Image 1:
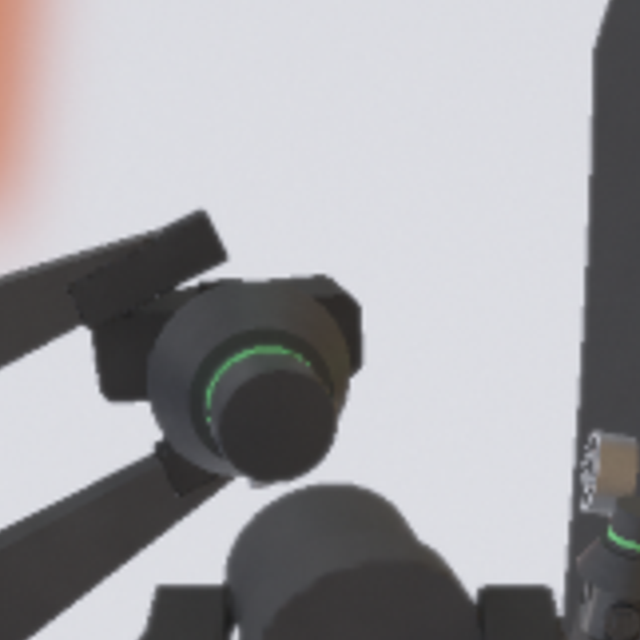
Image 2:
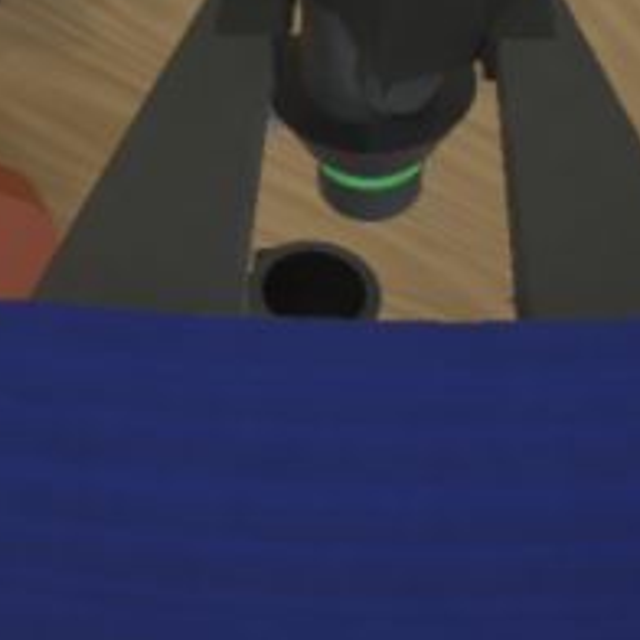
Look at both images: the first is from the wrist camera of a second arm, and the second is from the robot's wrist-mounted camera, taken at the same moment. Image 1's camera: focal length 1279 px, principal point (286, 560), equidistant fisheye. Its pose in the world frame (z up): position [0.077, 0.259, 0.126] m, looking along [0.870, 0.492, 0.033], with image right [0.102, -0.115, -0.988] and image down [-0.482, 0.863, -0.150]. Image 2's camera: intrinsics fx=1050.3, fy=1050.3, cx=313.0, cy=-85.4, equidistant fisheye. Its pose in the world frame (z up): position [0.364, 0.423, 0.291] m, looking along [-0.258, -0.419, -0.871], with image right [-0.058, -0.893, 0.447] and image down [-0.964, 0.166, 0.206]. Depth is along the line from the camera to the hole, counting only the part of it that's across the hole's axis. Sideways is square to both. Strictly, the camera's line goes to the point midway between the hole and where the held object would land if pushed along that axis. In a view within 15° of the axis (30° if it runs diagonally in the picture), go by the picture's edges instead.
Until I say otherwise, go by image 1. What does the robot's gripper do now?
Swing the gripped insert's rear end 7° to the near side, pivoting on its tip. Shift the gripped insert 4.7 mm left and 7.3 mm to the far side. Then push it straight in.
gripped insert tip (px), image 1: (278, 427)
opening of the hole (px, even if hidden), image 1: (319, 569)
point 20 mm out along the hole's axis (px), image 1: (286, 503)
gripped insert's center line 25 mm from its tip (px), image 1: (252, 383)
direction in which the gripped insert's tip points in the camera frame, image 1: [0.19, 0.41, -0.89]
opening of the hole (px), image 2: (314, 290)
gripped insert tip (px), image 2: (370, 184)
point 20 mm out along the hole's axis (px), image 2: (324, 229)
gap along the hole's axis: 29.6 mm
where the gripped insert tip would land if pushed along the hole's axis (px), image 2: (351, 277)
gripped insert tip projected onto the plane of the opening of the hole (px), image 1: (328, 515)

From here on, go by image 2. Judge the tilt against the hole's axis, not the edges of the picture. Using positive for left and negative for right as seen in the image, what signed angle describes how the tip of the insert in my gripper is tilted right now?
-7°

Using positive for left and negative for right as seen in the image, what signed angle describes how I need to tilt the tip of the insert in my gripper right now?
7°
